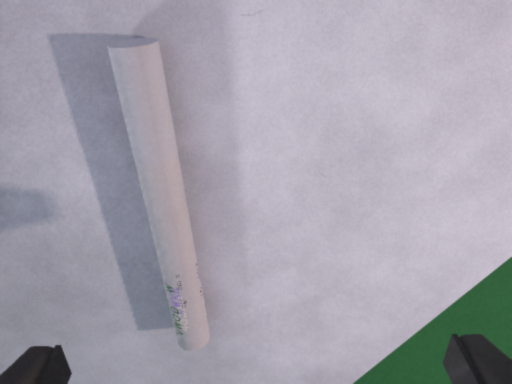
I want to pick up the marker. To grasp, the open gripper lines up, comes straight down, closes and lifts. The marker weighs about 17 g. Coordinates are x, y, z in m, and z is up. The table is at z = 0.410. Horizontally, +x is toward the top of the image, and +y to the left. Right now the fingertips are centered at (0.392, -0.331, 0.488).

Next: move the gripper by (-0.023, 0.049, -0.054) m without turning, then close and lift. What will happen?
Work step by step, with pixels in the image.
Open fingertips: (8, 280) and (254, 274)
Their height above the table: 0.024 m
Way in: clear.
Between the pads: nothing. They close 0.008 m short of it.
Answer: The fingers miss it, and close on air.

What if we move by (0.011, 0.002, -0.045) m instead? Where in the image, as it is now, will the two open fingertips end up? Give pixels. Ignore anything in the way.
(105, 221) and (393, 214)

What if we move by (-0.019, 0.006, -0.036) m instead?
(100, 306) and (373, 299)

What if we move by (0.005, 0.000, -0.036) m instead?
(105, 254) and (403, 246)
